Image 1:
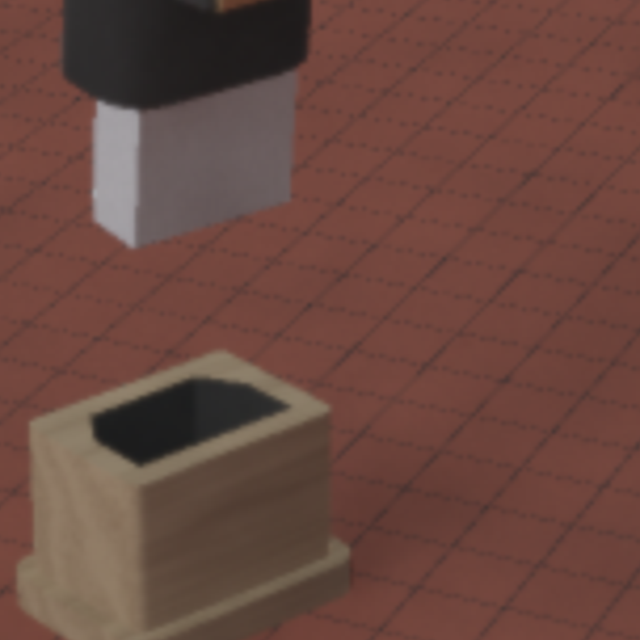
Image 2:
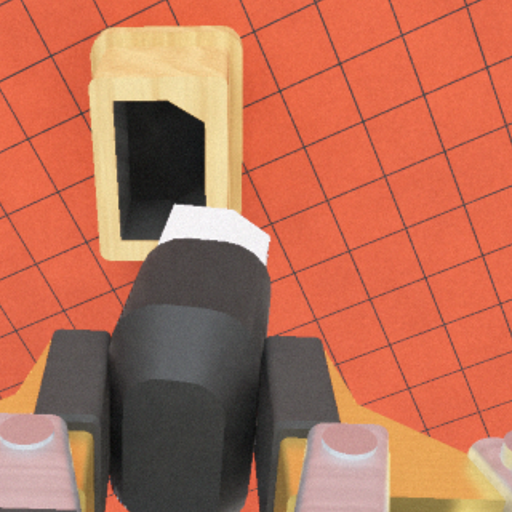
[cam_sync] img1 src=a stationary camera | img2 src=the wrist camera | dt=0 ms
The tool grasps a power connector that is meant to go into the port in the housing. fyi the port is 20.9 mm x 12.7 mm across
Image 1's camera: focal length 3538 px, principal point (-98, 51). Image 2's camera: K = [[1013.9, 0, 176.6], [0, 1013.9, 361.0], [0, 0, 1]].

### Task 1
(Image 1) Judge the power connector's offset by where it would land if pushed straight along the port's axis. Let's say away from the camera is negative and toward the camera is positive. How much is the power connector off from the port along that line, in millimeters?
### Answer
-11.3 mm

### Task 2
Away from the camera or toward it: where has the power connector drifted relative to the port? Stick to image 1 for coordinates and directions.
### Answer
Away from it

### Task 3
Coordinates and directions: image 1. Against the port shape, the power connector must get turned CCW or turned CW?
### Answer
CCW

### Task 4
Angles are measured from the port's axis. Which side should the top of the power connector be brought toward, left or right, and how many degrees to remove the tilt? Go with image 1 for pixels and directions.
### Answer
Left, 3.4°

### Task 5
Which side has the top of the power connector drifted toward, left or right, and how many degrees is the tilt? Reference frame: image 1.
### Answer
Right, 3.4°

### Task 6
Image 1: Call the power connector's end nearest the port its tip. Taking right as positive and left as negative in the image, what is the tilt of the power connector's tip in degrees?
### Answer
-3.4°

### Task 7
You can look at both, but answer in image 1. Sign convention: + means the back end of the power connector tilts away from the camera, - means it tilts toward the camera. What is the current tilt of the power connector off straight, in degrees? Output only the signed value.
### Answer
-4.3

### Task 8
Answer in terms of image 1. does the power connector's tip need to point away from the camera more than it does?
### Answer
no
